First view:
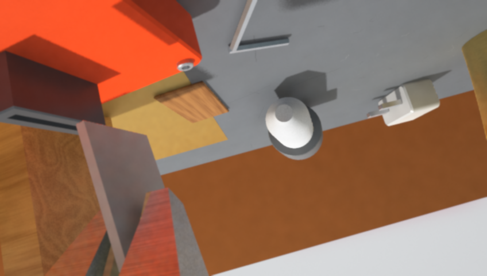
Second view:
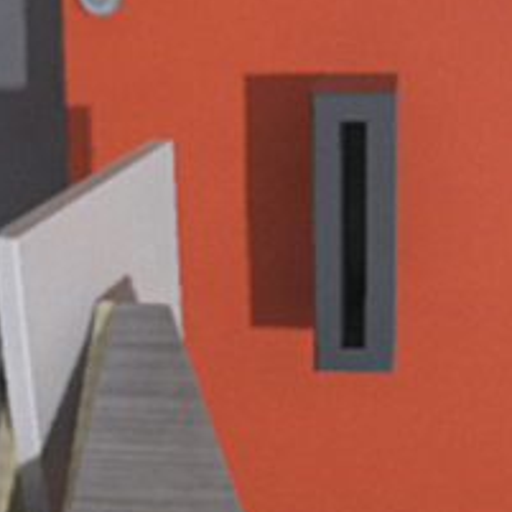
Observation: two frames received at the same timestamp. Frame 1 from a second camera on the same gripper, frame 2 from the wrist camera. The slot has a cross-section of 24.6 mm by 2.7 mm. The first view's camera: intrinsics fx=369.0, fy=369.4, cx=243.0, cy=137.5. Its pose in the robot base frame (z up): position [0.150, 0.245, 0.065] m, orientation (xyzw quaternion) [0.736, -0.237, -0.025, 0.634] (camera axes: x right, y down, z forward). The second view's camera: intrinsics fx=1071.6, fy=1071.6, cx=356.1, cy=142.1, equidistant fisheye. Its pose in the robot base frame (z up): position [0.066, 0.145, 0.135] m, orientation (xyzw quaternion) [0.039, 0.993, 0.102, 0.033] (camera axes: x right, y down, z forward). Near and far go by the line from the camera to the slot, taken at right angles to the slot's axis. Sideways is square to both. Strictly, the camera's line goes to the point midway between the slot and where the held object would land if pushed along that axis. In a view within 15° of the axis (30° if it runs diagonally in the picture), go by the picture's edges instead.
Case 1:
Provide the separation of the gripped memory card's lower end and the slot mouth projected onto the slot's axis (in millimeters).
7.5 mm

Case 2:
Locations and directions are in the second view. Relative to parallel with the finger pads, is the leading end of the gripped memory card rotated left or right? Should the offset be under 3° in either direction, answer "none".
Right

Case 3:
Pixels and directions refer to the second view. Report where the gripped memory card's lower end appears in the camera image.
(168, 258)

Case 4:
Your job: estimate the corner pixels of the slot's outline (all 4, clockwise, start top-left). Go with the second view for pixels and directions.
(339, 120), (366, 120), (366, 349), (340, 348)

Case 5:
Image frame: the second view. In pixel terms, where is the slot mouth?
(353, 238)

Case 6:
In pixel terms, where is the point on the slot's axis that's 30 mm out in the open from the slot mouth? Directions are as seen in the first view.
(74, 239)

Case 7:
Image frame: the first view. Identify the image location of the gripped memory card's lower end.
(115, 129)

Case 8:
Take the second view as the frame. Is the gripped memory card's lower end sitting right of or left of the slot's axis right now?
Left

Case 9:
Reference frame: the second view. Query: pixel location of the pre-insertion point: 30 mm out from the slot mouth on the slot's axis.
(329, 353)

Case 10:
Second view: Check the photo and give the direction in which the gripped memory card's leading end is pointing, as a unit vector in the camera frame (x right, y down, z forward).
[0.18, -0.21, 0.96]

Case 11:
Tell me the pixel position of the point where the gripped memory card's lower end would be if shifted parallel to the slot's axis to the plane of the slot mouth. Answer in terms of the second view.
(184, 236)

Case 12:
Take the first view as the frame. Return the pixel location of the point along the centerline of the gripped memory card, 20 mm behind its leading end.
(140, 207)

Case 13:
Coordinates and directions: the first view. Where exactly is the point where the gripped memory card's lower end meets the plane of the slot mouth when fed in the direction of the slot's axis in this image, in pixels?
(109, 101)

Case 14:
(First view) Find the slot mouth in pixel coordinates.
(53, 124)

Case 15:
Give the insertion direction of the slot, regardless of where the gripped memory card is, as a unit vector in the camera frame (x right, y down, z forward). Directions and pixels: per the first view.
[-0.26, -0.94, 0.20]

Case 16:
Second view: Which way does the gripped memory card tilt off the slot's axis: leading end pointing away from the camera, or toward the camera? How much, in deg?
Toward, 4°

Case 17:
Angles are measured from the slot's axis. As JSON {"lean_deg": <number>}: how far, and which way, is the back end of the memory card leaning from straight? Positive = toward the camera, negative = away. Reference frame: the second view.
{"lean_deg": -4}

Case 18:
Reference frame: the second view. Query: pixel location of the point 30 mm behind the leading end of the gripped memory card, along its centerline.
(31, 385)

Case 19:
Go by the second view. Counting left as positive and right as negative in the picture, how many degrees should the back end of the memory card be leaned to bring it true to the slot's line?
-6°

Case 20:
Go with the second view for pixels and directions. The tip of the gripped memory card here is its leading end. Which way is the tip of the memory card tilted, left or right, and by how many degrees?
Right, 6 degrees

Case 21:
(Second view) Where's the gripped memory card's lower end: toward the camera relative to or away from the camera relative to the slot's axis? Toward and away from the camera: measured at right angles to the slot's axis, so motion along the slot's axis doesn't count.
Away

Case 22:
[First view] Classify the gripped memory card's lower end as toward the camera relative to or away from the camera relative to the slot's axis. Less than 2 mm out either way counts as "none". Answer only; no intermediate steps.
Toward

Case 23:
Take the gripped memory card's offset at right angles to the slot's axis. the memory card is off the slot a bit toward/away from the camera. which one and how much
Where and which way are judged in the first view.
toward, 11.2 mm

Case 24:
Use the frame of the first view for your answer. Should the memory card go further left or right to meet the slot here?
left

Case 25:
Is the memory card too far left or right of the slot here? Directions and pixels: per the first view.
right
